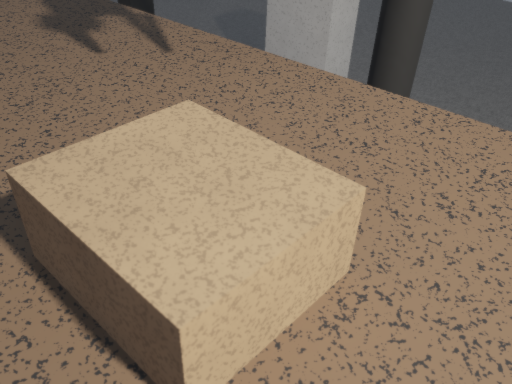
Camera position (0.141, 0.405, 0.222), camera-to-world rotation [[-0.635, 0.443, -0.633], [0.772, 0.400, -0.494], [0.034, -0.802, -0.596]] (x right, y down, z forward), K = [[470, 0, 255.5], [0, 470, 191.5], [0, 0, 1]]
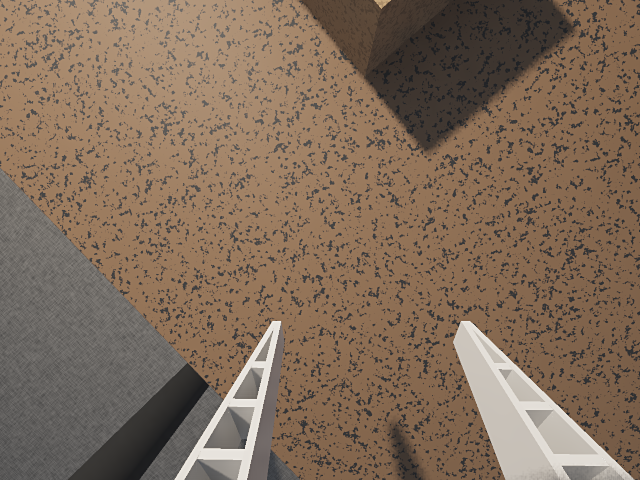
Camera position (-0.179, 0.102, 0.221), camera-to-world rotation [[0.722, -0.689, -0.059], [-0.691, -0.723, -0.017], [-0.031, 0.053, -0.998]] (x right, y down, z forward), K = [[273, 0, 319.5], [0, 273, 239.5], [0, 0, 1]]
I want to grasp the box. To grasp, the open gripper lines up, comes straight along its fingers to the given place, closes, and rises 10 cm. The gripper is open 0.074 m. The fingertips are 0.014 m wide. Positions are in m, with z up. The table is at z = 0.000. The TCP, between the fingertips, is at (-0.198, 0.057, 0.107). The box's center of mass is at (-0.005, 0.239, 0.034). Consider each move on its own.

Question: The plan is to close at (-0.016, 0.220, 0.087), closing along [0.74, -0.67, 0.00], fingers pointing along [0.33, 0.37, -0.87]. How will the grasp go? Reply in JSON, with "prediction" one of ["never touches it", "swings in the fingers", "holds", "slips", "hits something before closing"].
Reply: {"prediction": "never touches it"}

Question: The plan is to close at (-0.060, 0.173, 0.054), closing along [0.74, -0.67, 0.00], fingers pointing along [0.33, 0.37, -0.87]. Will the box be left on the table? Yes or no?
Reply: Yes
